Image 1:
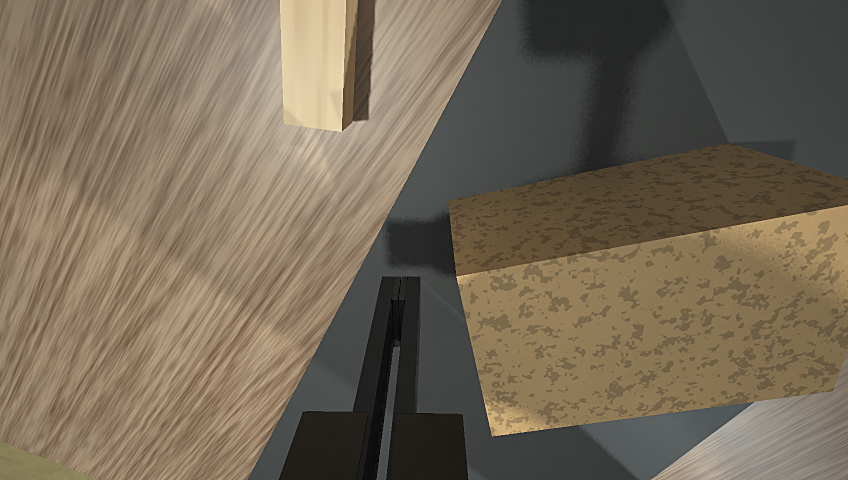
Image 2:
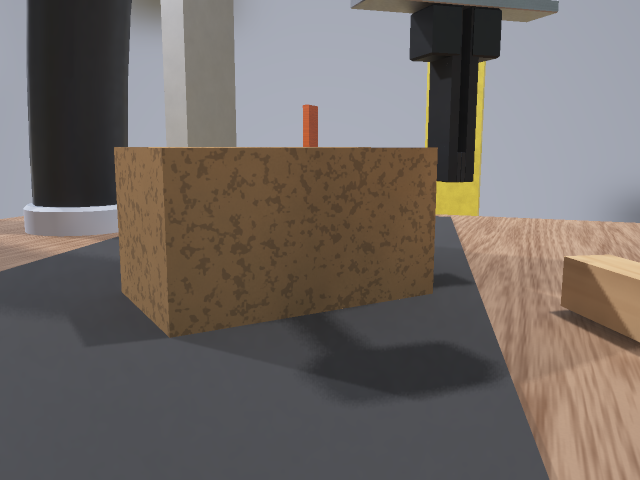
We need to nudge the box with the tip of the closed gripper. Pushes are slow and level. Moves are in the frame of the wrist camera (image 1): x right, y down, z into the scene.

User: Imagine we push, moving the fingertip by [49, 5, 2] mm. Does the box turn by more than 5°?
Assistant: No.
